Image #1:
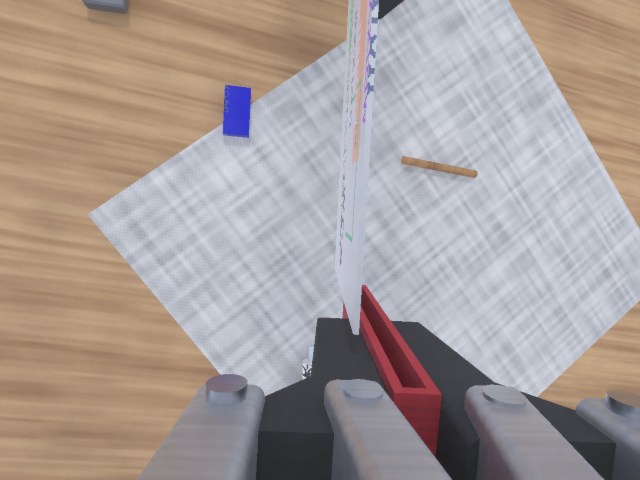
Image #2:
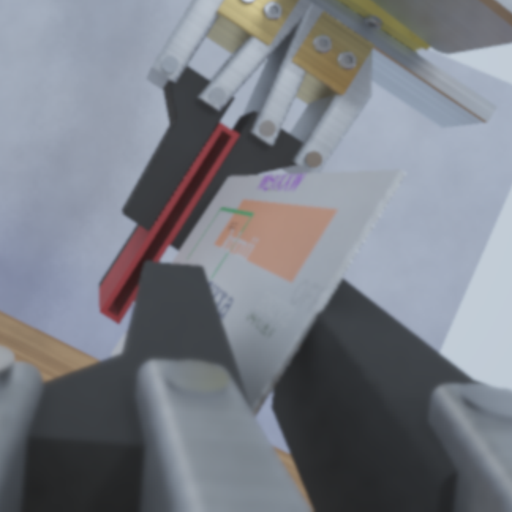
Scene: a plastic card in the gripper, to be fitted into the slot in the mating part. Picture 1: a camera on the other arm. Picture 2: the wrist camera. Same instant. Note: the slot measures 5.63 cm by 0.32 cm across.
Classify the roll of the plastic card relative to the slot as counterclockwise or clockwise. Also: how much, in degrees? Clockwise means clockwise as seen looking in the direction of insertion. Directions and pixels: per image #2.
clockwise, 1°

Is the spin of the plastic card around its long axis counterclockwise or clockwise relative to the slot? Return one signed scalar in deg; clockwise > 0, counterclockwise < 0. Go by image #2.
1

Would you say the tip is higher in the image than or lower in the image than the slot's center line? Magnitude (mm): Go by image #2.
lower, 10.8 mm

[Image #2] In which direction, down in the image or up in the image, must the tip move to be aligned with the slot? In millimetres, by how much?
up, 10.8 mm

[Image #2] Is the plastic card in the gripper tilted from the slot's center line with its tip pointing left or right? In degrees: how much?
left, 1°

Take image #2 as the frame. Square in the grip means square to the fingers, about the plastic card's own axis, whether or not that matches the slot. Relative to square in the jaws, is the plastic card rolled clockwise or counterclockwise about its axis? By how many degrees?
clockwise, 30°

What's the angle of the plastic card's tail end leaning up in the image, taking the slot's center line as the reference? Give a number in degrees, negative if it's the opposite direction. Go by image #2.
-1
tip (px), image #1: (342, 292)
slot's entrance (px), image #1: (374, 318)
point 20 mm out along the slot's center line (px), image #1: (382, 221)
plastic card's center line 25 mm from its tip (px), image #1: (348, 181)
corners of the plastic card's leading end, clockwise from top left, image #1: (334, 270), (337, 270), (357, 332), (352, 332)
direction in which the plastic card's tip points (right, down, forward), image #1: [-0.05, 0.99, 0.11]
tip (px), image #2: (172, 263)
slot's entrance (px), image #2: (171, 221)
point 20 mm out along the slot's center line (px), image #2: (182, 225)
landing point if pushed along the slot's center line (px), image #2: (171, 262)
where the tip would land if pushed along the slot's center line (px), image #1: (342, 304)

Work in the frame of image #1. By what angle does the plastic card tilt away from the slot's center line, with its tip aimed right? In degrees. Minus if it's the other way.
1

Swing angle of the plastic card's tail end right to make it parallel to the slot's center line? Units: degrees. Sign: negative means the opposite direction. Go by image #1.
1
